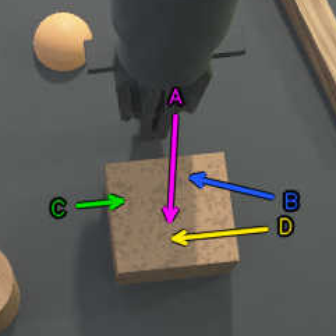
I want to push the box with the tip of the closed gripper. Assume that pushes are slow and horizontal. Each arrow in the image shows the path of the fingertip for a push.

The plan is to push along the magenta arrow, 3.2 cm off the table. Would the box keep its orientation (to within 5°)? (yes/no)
yes
